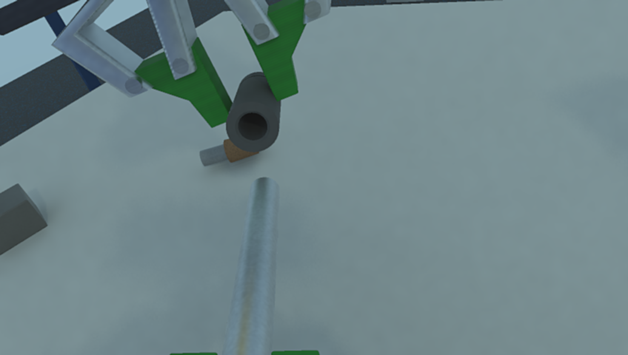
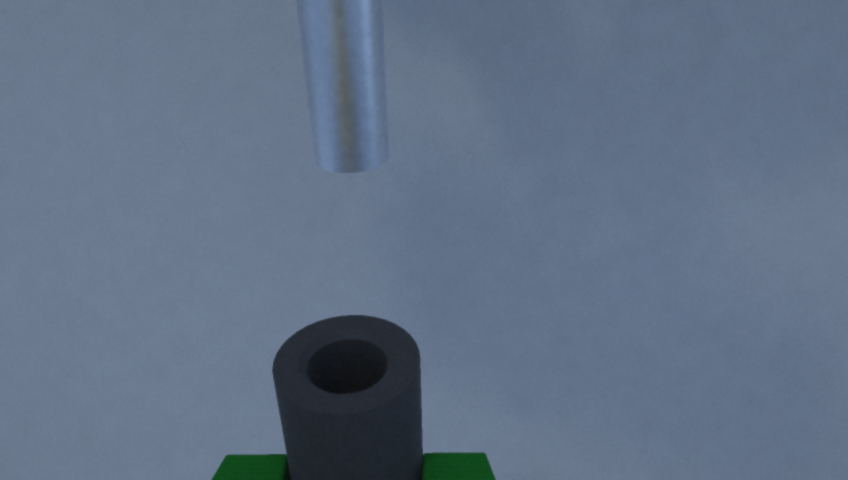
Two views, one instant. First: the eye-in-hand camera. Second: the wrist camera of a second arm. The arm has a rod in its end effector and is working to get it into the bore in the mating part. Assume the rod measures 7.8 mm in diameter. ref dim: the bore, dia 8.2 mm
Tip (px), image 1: (264, 190)
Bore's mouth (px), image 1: (252, 127)
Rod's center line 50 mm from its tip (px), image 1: (250, 325)
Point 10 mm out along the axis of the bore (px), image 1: (249, 140)
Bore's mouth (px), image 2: (346, 359)
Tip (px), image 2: (351, 156)
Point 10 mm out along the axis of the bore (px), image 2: (338, 278)
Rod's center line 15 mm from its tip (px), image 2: (339, 6)
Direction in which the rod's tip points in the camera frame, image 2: [0.02, 0.86, 0.52]
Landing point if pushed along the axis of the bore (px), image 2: (362, 291)
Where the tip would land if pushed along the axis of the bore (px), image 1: (267, 164)
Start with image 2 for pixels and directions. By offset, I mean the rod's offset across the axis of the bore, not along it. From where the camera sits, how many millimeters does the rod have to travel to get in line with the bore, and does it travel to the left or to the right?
2 mm, to the left
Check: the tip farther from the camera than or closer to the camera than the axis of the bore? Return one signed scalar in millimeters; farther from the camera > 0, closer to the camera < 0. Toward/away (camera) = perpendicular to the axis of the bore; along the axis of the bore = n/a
12
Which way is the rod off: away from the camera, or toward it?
away
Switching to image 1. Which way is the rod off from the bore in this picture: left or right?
right
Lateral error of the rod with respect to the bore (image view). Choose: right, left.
Right
